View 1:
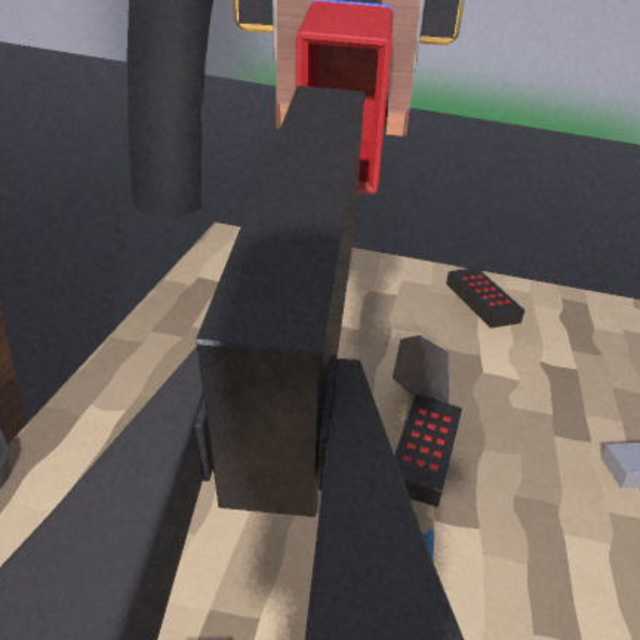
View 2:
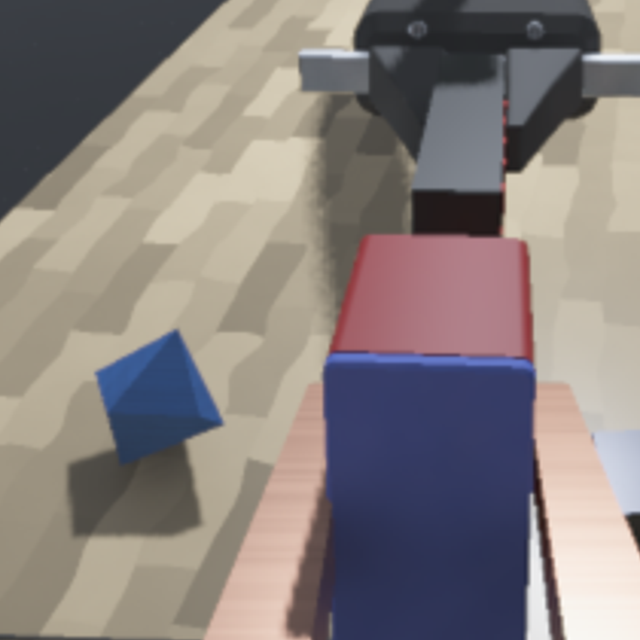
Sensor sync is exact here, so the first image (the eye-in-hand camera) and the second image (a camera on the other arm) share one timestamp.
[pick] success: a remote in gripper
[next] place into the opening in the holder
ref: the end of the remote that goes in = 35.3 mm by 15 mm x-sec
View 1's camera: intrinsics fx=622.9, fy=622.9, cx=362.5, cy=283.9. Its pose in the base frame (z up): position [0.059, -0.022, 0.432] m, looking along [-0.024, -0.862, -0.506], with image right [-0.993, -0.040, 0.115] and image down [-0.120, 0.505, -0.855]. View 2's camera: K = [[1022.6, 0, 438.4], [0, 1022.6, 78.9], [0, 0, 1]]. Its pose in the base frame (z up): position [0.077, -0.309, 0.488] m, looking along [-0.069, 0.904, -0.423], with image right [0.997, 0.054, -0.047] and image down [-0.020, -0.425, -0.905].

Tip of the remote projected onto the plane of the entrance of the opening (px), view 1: (337, 117)
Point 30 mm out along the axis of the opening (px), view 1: (328, 172)
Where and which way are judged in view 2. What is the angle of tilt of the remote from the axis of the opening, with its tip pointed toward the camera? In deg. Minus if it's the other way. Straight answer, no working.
0
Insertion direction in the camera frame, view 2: [-0.06, 0.30, -0.95]
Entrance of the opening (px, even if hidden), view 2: (444, 370)
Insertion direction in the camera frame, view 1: [0.06, -0.62, 0.79]
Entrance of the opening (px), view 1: (339, 120)
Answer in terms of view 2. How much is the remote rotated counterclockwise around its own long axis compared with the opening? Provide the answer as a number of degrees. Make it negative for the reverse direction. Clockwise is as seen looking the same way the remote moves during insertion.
0
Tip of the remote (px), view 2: (455, 285)
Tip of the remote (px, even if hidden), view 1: (328, 160)
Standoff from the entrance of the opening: 24.8 mm
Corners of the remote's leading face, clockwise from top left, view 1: (299, 86), (363, 92), (353, 223), (298, 218)
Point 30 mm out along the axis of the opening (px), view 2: (453, 273)
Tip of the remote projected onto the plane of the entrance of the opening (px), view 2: (448, 367)
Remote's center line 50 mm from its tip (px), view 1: (298, 290)
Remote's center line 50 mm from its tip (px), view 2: (467, 173)
